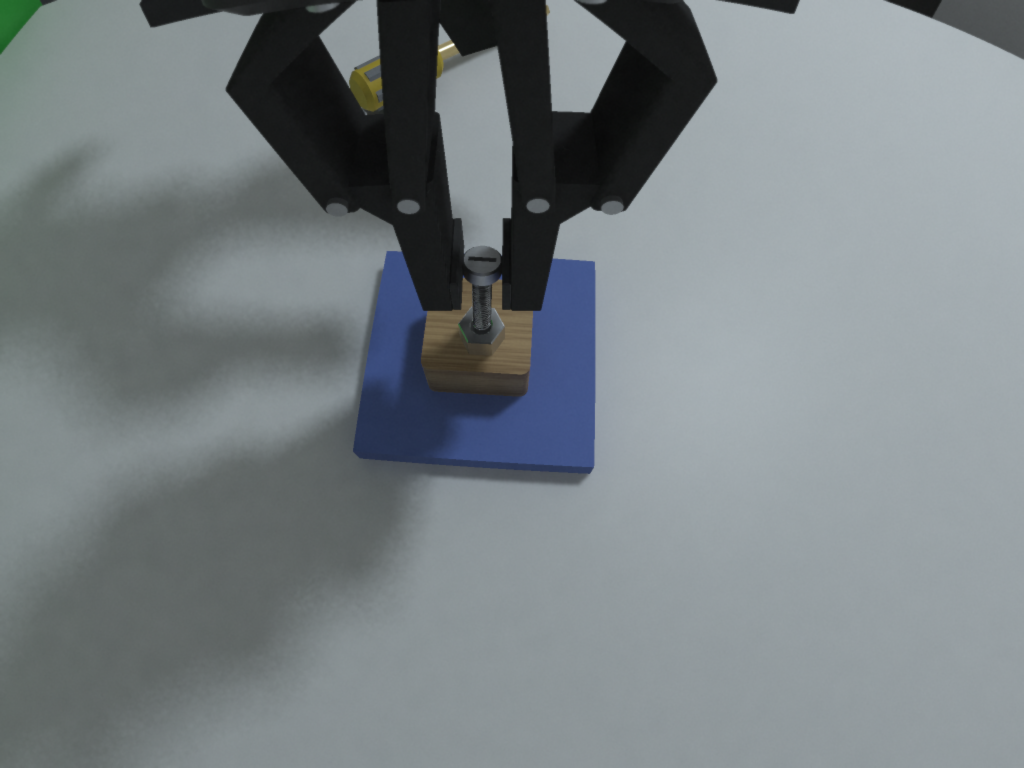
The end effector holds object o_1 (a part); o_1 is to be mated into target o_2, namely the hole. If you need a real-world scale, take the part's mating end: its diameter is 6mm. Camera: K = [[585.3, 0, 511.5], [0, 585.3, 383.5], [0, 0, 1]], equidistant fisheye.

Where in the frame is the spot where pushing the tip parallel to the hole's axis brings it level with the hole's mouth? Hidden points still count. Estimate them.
(482, 325)
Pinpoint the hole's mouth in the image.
(481, 324)
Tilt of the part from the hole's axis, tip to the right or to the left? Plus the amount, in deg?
left, 3°
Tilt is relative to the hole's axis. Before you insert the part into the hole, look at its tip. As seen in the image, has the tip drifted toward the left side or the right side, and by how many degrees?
The left side, 3 degrees
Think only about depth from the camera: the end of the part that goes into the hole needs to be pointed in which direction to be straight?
Away from the camera
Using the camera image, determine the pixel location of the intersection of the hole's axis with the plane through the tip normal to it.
(480, 322)
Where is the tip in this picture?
(481, 322)
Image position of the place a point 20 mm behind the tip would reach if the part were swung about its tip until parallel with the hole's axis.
(479, 291)
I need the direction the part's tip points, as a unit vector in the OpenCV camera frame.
[-0.05, 0.48, 0.87]
